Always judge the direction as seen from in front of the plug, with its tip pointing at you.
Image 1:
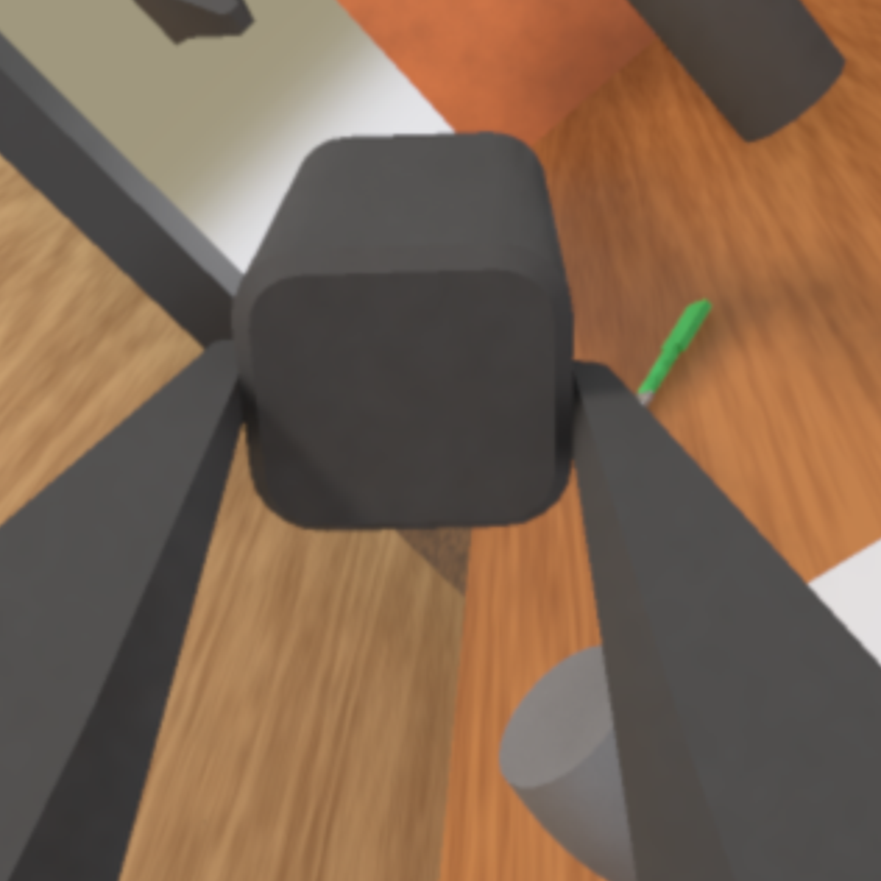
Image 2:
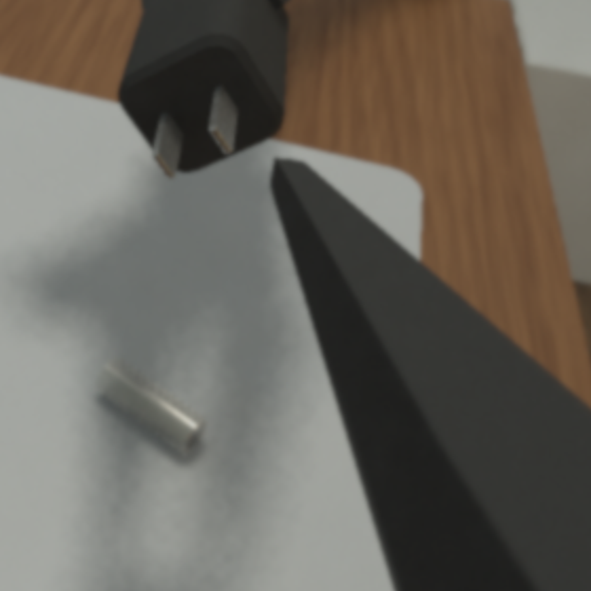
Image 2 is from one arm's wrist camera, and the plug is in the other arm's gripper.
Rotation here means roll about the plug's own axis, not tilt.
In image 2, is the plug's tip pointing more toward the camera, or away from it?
Toward
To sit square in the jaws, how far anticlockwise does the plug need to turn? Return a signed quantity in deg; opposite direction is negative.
+6
